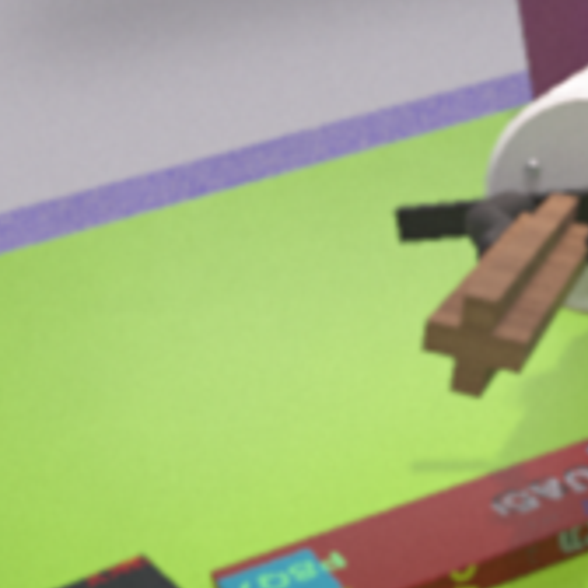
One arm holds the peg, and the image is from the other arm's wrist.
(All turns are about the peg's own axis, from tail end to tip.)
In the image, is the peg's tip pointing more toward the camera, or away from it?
Toward

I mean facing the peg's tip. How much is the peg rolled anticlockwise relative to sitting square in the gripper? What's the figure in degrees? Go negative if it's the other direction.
-18
